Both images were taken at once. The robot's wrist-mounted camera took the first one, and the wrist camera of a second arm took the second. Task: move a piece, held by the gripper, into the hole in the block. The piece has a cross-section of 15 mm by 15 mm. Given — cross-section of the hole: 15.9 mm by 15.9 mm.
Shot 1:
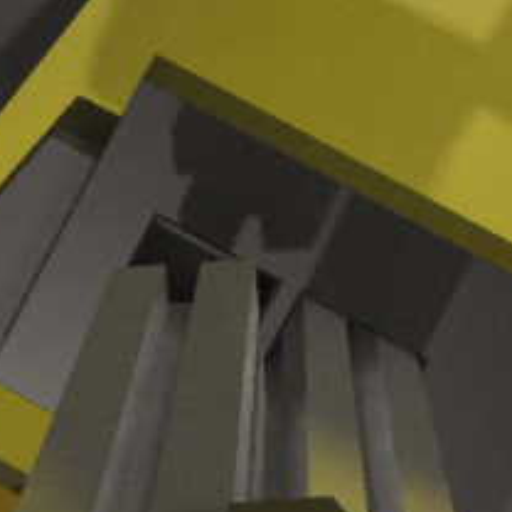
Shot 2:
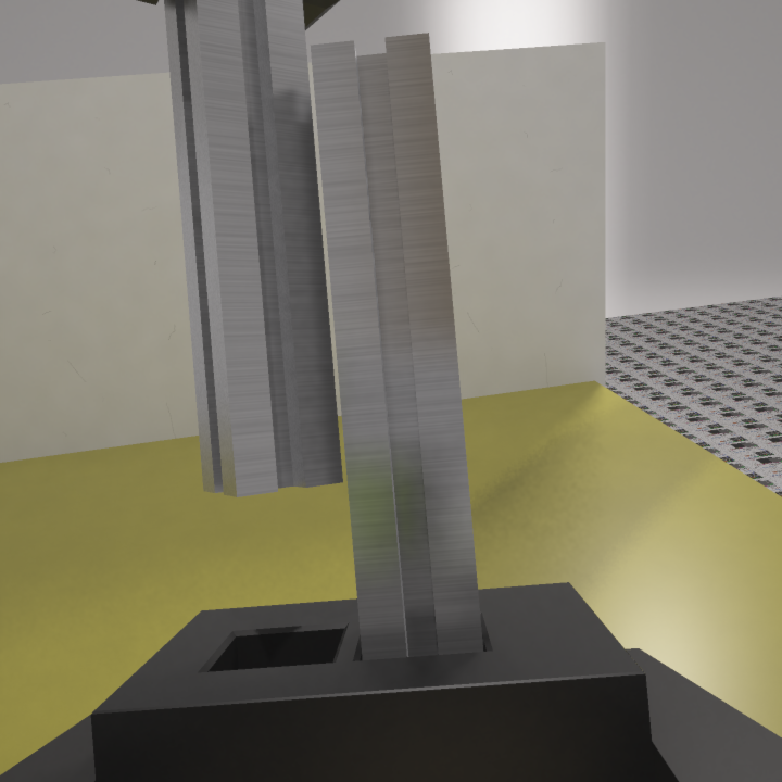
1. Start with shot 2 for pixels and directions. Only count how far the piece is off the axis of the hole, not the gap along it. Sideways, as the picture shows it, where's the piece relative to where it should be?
Too far right
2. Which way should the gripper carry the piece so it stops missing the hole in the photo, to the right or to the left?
It should carry it to the left.
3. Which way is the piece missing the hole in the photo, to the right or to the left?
It's missing it to the right.
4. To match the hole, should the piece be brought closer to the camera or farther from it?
Closer
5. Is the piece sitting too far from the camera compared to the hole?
Yes
